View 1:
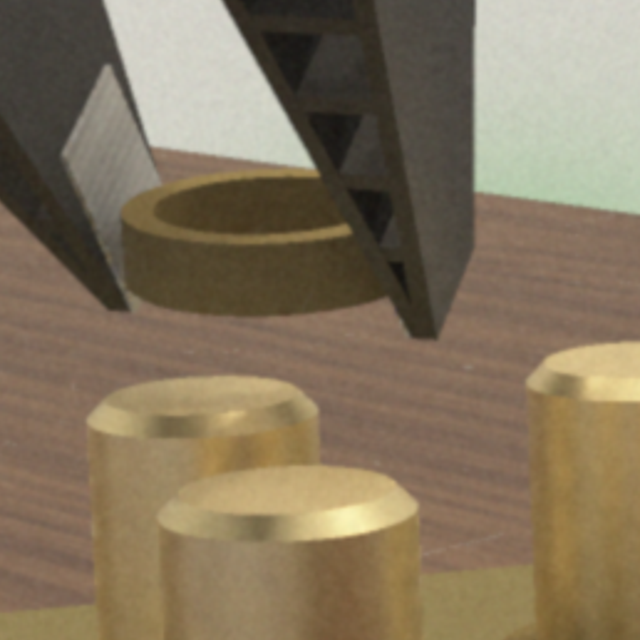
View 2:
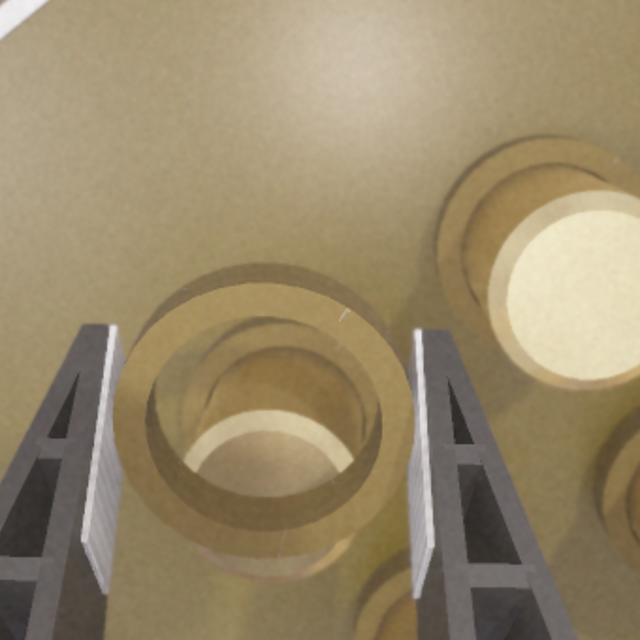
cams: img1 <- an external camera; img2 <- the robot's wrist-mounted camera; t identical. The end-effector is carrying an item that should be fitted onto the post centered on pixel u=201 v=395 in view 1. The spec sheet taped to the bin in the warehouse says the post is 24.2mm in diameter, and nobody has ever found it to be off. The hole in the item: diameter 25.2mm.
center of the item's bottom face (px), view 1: (272, 276)
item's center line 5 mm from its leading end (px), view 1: (271, 231)
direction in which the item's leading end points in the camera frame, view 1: [0.04, 0.98, 0.20]
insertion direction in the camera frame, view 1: [0.04, 0.99, 0.10]
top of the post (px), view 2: (268, 505)
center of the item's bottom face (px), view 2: (266, 399)
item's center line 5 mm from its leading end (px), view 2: (264, 417)
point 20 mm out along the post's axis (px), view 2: (253, 579)
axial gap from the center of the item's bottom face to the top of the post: 9.6 mm
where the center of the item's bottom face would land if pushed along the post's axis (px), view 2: (273, 374)
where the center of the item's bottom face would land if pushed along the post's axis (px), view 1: (276, 364)
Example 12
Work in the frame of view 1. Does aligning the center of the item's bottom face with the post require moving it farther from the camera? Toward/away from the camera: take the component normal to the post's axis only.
no
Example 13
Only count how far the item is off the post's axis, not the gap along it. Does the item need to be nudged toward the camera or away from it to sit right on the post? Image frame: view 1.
Toward it
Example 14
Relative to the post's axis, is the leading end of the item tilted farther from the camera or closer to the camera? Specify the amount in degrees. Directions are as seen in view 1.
farther, 6°
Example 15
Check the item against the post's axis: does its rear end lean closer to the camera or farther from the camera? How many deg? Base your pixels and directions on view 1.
closer, 6°
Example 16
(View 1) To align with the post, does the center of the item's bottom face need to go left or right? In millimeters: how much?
left, 8.2 mm
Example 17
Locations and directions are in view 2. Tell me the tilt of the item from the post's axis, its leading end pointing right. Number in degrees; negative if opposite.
-4
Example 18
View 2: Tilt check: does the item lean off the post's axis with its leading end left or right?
left
